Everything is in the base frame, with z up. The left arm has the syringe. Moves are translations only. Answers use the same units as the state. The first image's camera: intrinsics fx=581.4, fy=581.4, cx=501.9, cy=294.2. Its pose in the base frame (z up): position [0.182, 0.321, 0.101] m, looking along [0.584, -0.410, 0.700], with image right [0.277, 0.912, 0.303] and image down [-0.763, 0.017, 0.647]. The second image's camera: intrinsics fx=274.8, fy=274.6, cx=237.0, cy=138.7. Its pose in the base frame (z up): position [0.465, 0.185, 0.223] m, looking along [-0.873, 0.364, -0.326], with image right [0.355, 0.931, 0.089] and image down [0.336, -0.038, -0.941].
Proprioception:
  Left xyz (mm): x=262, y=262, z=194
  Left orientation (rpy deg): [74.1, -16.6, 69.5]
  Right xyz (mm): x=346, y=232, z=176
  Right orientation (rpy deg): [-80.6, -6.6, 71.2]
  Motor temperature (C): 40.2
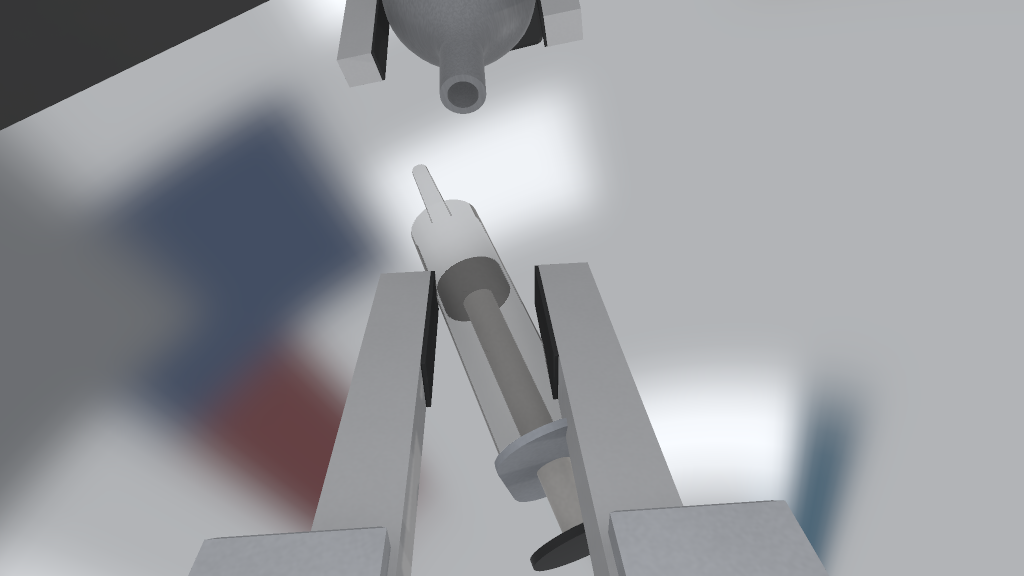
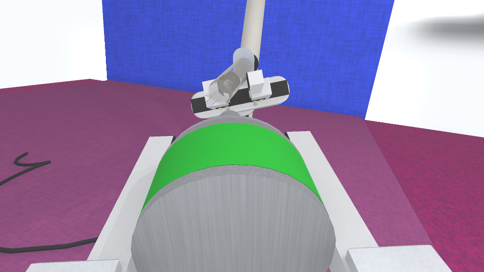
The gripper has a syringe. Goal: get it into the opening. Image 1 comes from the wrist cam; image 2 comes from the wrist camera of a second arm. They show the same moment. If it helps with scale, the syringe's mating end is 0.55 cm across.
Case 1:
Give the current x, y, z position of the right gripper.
x=346, y=232, z=176
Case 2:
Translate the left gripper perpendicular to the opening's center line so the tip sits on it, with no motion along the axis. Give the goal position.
x=266, y=274, z=196
